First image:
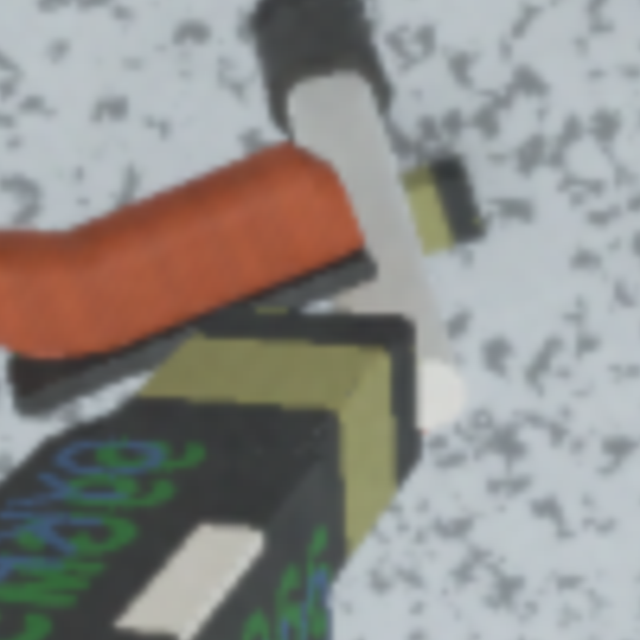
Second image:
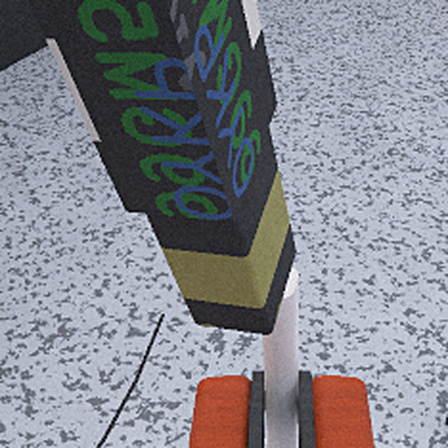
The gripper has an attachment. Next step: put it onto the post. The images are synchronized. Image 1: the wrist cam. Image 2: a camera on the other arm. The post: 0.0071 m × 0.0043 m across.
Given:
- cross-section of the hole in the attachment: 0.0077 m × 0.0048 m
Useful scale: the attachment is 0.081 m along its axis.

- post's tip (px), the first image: (406, 398)
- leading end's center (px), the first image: (320, 383)
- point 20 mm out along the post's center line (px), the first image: (441, 542)
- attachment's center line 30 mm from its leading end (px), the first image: (137, 599)
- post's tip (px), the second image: (279, 281)
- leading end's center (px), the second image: (246, 286)
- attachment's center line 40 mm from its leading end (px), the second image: (156, 5)
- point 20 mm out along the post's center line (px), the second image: (275, 132)
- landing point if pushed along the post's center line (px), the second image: (247, 303)
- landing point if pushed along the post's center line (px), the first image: (317, 367)
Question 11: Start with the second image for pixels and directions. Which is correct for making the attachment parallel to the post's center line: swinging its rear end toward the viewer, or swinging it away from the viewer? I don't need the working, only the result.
away
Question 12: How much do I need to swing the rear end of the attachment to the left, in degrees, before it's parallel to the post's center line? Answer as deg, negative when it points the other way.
-8
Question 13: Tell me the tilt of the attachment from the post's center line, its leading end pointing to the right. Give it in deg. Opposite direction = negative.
8
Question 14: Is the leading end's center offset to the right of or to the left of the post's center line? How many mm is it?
left, 4.0 mm
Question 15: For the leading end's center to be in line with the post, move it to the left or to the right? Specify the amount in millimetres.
right, 4.0 mm
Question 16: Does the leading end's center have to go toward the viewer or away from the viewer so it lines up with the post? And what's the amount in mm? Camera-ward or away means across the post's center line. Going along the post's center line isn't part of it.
away, 4.2 mm
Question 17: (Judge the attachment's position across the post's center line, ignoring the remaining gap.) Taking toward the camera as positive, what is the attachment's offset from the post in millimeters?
4.2 mm
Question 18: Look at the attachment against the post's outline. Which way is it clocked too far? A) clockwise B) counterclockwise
A
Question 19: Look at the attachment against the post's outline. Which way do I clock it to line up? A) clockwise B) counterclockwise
B
